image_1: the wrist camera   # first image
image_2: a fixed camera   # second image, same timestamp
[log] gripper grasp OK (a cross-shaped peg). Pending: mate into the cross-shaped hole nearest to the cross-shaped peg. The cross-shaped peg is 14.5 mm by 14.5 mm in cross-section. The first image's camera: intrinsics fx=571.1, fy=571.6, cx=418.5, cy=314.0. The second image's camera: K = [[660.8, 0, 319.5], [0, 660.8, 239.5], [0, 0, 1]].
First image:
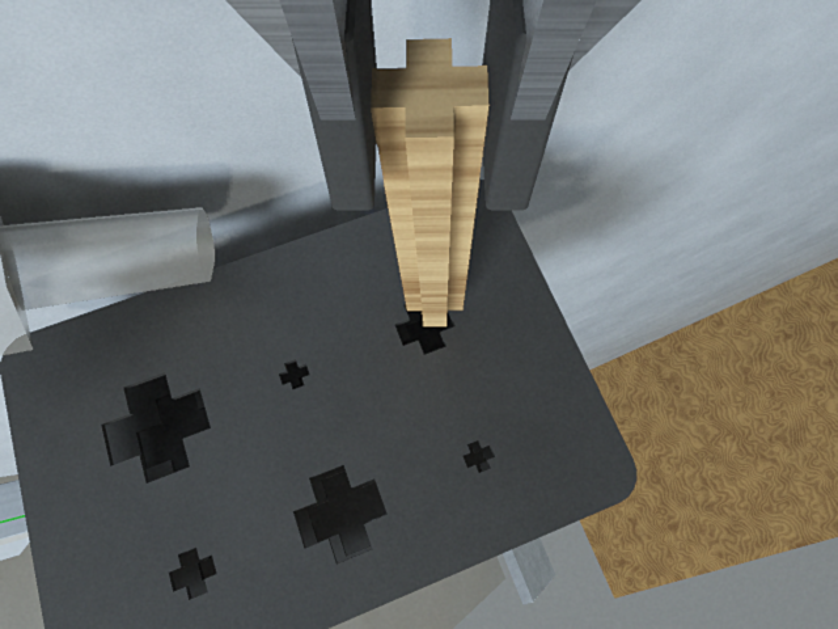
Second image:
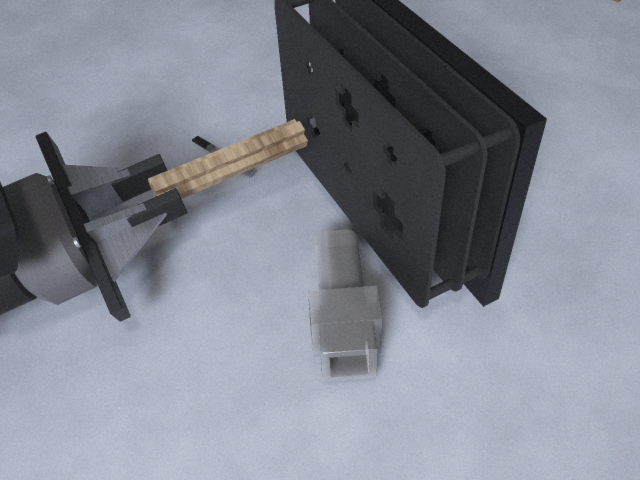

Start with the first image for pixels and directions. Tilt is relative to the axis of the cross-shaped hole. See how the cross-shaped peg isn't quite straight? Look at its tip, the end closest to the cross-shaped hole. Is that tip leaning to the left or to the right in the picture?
Right
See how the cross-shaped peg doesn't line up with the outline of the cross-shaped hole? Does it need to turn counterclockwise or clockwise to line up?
counterclockwise
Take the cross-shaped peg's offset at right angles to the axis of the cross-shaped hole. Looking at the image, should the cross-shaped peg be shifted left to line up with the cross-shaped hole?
Yes
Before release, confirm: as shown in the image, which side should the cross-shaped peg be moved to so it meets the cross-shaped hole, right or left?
Left
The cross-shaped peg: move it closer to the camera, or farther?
Closer
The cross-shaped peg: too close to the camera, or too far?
Too far
